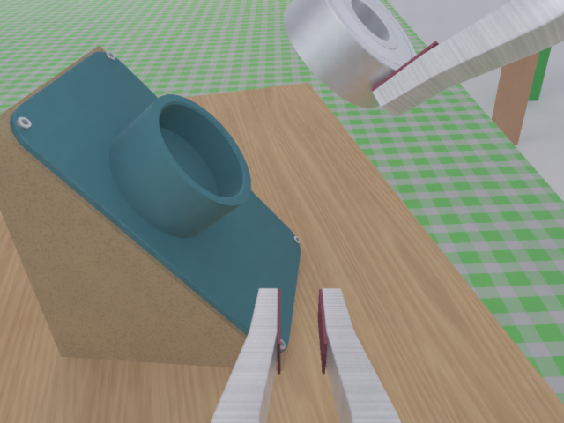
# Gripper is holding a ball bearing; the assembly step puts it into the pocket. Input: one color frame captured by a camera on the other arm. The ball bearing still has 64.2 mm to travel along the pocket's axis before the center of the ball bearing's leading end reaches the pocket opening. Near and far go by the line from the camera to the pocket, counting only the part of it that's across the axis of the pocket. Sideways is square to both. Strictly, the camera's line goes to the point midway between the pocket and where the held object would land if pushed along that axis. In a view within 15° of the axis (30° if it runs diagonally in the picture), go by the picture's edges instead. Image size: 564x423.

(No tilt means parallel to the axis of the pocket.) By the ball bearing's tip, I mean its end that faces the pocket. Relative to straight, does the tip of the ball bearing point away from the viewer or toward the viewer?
away
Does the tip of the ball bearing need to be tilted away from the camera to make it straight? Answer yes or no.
no
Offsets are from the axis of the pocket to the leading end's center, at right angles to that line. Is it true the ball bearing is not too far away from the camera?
Yes
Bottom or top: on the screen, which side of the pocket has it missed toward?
bottom
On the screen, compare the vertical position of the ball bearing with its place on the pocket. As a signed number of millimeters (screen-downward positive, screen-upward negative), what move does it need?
-3.7 mm
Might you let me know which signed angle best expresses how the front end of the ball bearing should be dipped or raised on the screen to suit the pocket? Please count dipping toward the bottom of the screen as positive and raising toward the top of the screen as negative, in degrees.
-6°
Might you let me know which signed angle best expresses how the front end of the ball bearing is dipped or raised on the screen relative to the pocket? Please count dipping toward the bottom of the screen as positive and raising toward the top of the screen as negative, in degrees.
+6°
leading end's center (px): (335, 55)
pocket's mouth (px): (205, 148)
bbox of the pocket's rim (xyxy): [160, 103, 244, 196]
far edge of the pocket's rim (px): (224, 133)
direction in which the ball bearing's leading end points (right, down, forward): [-0.61, 0.51, 0.61]
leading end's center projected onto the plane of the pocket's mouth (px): (203, 162)
